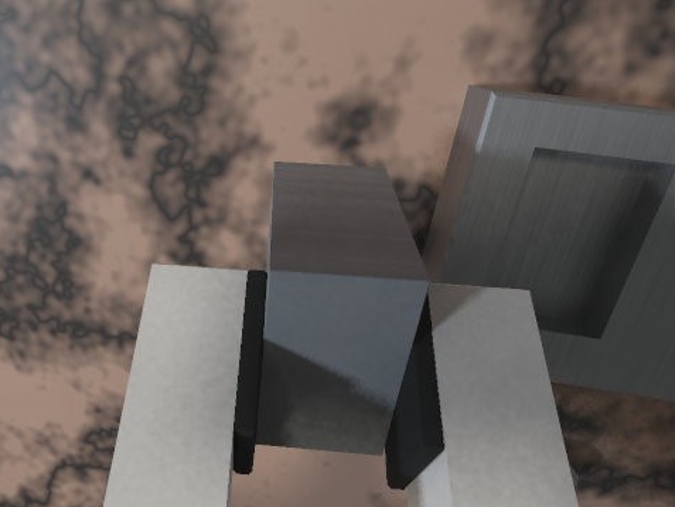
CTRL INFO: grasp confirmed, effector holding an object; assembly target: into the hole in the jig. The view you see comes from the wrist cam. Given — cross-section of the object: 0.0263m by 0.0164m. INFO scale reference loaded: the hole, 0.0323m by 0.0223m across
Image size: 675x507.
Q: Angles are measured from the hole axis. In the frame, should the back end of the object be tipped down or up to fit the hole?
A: up
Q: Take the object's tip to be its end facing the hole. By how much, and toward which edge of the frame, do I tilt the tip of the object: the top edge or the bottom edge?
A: 10° toward the bottom edge
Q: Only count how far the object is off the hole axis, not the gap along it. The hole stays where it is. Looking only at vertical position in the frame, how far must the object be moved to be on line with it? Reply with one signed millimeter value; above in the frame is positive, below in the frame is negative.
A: -3 mm
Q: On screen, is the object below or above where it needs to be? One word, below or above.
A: above
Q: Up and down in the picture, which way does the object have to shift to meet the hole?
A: Down
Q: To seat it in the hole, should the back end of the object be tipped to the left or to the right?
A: left
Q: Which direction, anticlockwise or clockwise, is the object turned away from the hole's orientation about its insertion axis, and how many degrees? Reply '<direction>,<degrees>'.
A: anticlockwise,3
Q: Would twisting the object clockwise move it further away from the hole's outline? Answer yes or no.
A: No
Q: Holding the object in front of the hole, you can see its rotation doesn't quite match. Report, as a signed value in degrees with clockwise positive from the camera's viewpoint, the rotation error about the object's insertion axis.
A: -3 degrees
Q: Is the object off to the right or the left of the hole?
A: It's off to the left.
